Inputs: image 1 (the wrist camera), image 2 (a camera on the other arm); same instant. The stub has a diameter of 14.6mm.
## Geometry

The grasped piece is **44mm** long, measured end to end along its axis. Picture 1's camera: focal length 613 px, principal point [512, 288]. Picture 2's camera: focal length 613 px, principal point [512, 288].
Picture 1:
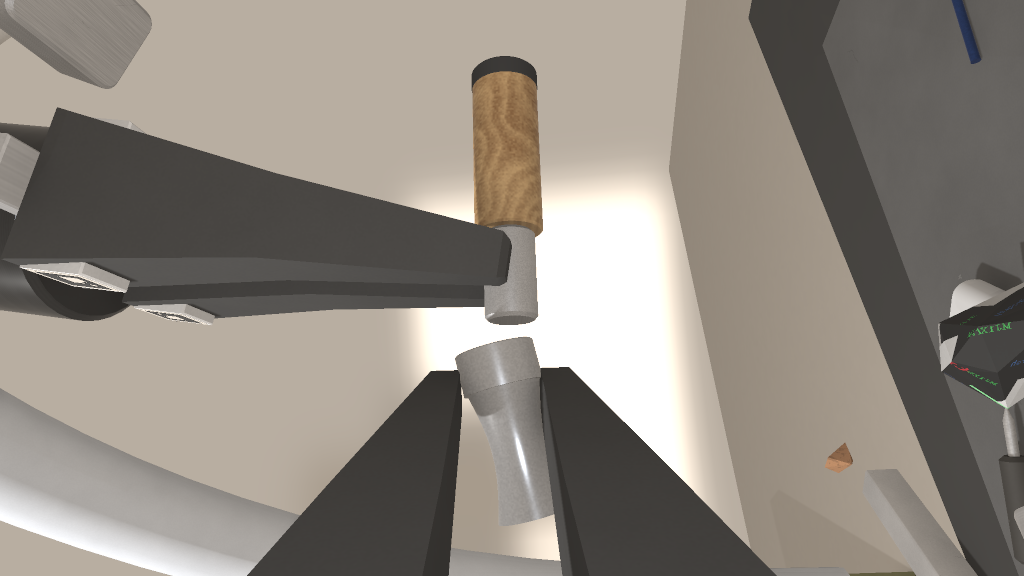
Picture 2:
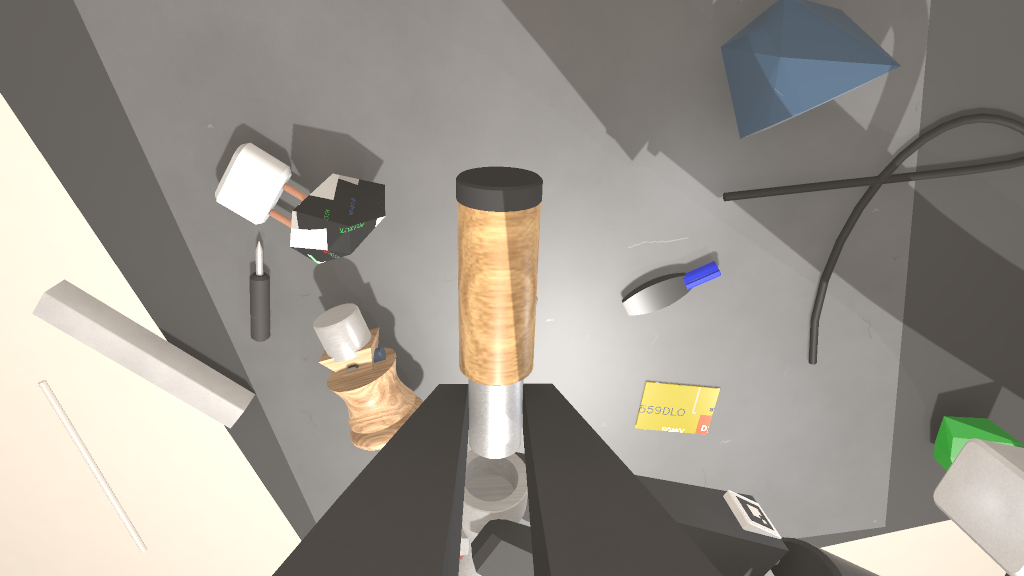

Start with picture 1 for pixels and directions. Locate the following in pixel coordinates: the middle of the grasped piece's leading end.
[493, 348]
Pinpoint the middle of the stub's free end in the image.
[511, 320]
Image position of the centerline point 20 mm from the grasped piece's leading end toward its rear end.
[512, 420]
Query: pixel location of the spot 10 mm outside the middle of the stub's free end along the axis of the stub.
[512, 357]
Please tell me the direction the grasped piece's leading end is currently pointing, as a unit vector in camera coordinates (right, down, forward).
[-0.25, -0.94, 0.23]
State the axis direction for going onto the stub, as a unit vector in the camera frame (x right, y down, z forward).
[-0.03, -0.97, 0.26]
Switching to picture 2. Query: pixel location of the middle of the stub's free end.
[494, 444]
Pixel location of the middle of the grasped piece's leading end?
[490, 477]
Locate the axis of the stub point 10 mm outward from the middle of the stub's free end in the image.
[494, 472]
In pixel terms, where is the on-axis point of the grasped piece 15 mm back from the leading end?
[488, 508]
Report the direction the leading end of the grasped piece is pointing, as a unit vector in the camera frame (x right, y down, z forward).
[0.07, -0.79, -0.61]
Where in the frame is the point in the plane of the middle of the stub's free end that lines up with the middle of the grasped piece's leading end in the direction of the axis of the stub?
[491, 456]
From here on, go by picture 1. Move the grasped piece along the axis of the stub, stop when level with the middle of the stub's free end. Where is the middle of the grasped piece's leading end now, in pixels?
[493, 322]
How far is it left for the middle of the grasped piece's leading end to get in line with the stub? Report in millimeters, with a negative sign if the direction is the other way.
-5.1
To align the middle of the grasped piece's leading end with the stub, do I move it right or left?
right
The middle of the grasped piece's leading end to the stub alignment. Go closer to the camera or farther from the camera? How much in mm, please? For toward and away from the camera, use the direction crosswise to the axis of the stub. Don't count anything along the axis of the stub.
1.5 mm closer
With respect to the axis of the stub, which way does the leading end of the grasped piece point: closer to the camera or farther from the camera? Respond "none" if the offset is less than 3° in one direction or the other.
none
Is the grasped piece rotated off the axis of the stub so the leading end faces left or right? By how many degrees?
13° left
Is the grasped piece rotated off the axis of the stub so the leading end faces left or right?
left
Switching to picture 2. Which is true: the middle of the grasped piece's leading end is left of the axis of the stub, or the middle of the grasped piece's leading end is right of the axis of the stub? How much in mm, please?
1.0 mm left
